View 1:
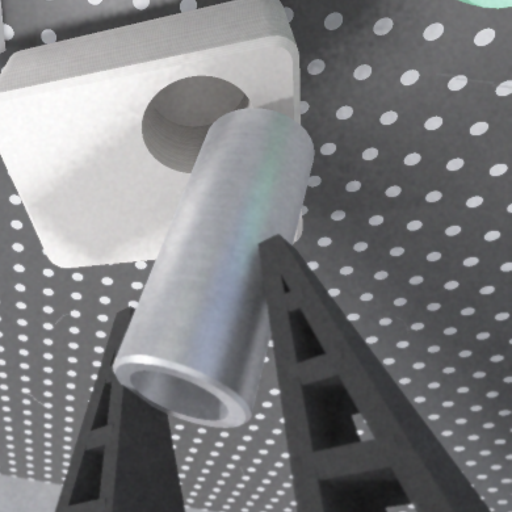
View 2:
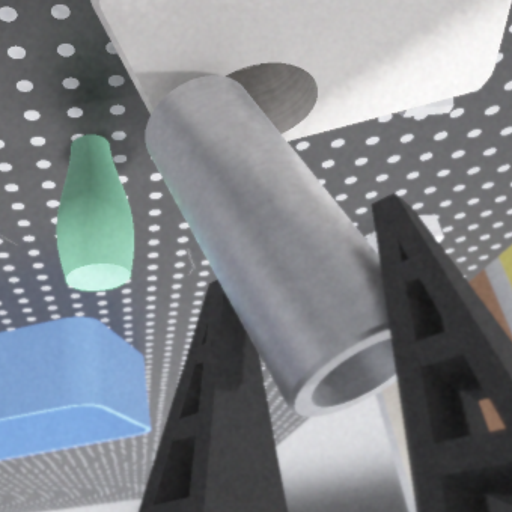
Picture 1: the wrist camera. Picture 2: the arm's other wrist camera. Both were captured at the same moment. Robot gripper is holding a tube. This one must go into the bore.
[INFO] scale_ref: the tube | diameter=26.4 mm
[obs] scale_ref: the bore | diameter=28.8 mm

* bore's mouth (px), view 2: [257, 105]
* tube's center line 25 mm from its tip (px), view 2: [247, 197]
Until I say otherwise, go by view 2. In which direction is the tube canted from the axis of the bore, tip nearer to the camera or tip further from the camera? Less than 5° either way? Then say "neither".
further
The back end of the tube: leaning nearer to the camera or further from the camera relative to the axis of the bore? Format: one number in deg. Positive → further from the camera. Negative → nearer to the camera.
-9
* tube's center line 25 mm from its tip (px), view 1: [232, 226]
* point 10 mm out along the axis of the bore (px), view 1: [197, 149]
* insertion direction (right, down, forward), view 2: [-0.12, -0.85, 0.51]
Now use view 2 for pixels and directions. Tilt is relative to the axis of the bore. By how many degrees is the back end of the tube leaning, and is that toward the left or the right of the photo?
17°, toward the right.
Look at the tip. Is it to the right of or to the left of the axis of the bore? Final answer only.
left
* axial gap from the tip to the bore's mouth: 5 mm
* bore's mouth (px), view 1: [197, 128]
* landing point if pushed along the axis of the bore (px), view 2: [195, 107]
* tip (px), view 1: [257, 150]
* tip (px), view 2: [198, 125]
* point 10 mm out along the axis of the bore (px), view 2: [266, 139]
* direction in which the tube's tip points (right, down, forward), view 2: [-0.36, -0.67, 0.65]
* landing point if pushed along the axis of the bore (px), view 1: [255, 138]
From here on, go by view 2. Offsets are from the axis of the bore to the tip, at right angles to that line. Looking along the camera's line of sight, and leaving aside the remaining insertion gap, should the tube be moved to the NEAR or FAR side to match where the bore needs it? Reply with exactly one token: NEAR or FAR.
FAR
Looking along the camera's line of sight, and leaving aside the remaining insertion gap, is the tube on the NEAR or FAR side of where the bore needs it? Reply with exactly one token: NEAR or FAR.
NEAR
